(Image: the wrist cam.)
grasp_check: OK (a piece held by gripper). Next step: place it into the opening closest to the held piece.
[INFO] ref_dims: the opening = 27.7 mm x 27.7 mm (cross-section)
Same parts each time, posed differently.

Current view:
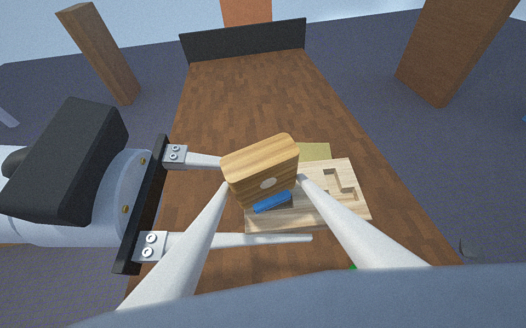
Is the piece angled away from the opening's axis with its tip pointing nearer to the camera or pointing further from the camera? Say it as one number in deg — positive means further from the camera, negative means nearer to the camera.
0.0
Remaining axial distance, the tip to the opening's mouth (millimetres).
1 mm

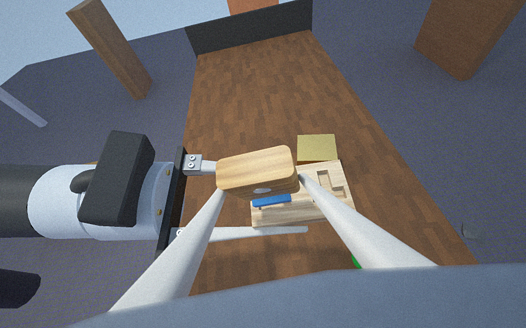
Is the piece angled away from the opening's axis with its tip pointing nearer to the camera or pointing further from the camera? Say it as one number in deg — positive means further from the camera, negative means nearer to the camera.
+5.5
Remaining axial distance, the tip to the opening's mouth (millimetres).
Can't tell exactly at this size: roughly 14 to 32 mm. A closer look would help.

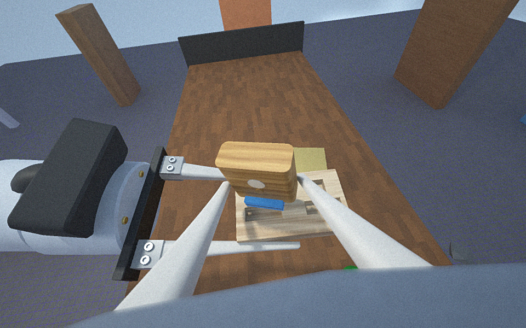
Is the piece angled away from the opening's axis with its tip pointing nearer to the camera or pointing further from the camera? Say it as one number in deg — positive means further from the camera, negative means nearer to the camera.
-2.0
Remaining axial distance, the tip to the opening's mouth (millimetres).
13 mm

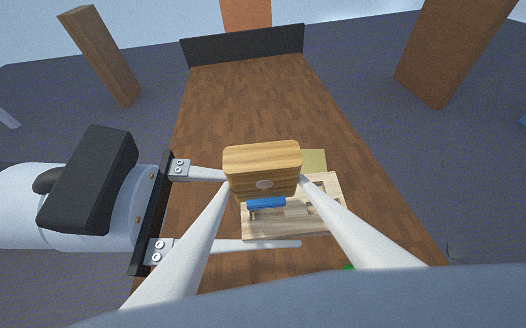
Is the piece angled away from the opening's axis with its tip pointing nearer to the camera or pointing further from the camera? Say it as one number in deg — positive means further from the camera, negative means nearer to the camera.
0.0
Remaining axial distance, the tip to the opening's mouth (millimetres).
22 mm

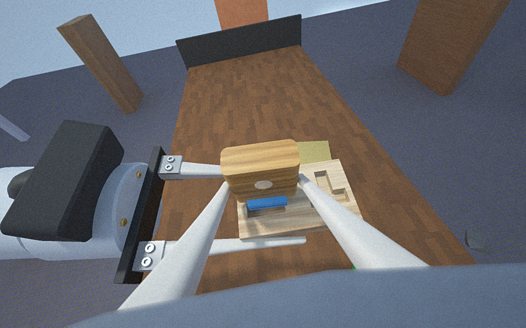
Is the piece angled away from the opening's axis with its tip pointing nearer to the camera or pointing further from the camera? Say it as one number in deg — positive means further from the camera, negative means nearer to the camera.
0.0
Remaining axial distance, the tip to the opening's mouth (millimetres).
6 mm

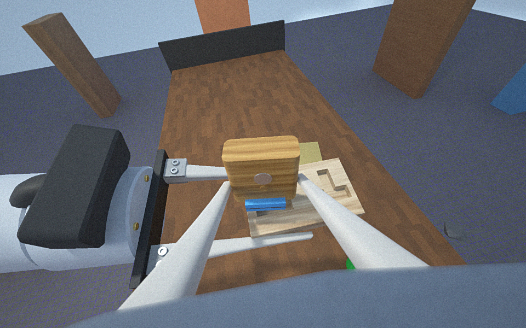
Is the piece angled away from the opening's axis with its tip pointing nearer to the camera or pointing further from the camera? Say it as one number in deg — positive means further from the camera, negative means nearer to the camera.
-10.2
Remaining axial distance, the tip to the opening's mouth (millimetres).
12 mm

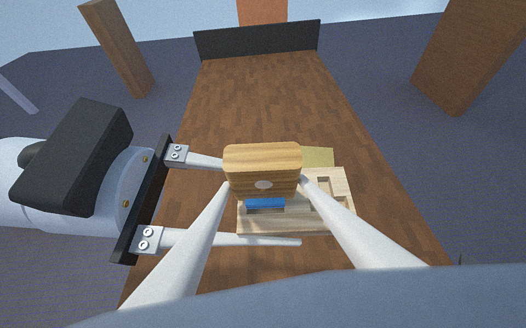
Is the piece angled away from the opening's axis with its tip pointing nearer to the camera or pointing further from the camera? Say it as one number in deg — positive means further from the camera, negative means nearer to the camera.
+0.2
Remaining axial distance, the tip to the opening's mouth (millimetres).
7 mm

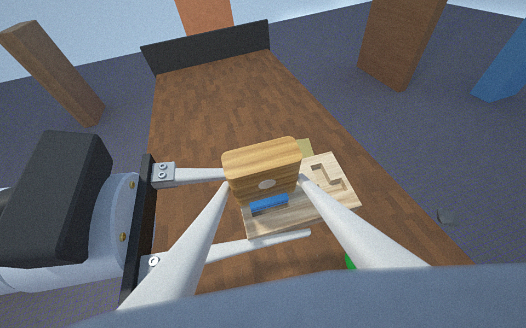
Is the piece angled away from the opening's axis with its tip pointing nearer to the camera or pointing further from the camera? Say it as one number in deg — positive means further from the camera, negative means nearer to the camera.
+0.4
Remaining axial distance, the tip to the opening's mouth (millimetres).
6 mm
